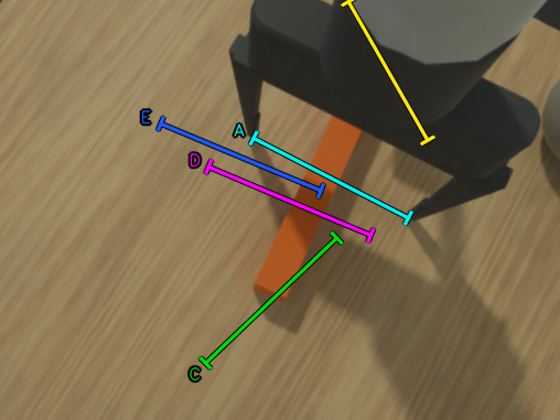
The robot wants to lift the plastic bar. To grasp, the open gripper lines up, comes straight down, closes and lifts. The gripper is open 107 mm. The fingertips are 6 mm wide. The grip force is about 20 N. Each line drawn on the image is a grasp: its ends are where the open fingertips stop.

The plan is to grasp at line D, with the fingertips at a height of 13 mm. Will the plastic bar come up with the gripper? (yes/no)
yes
